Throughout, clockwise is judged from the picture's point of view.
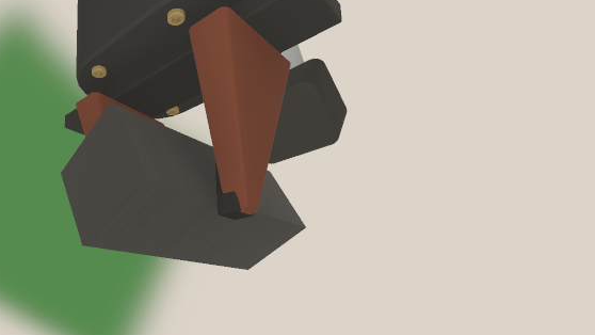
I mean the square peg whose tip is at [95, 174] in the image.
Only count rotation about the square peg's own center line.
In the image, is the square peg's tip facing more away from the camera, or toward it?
toward
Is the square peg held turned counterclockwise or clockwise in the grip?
counterclockwise
